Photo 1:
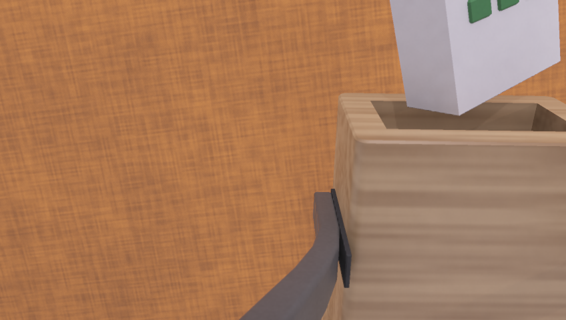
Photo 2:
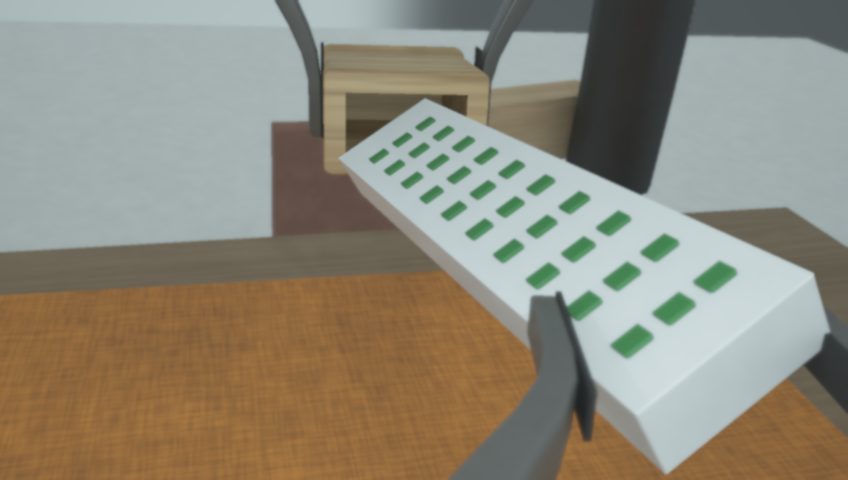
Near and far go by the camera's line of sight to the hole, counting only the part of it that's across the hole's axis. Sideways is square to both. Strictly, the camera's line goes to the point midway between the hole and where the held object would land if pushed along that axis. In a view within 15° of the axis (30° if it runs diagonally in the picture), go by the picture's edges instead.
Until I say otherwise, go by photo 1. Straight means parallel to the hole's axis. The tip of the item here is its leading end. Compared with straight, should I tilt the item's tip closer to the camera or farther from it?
Closer to the camera.
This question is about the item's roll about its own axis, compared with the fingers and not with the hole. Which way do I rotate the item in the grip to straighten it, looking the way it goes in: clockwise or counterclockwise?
clockwise
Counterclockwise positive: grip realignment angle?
-32°
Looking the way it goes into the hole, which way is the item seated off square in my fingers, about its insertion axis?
Counterclockwise
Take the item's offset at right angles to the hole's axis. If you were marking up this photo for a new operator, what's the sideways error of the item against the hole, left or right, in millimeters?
Right, 2.0 mm
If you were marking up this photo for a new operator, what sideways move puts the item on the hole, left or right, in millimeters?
Left, 2.0 mm
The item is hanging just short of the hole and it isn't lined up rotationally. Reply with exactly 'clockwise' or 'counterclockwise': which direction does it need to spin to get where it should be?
clockwise
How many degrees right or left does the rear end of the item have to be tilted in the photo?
14° right.
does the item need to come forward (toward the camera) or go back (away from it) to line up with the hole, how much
forward, 6.5 mm
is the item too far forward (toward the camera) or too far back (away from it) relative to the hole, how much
too far back, 6.5 mm
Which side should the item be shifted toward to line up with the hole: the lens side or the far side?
the lens side
